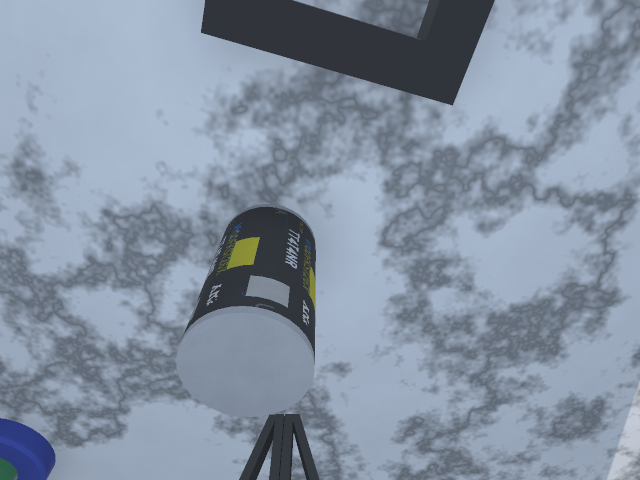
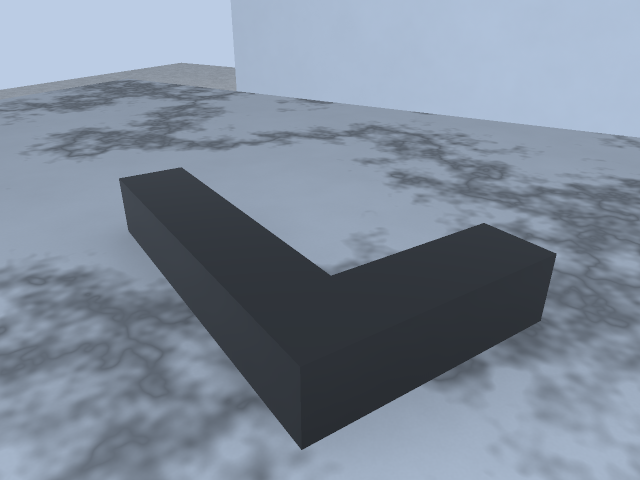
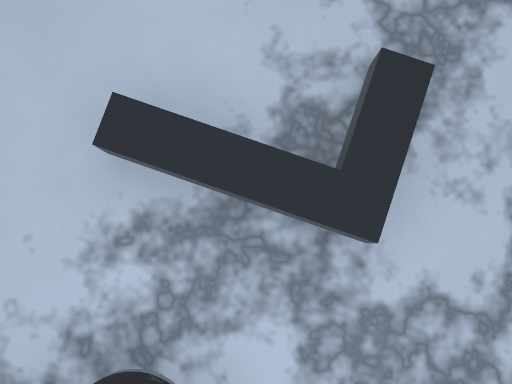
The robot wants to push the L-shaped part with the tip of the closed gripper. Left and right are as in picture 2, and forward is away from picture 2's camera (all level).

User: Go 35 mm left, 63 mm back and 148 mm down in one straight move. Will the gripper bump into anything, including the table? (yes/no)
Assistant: yes
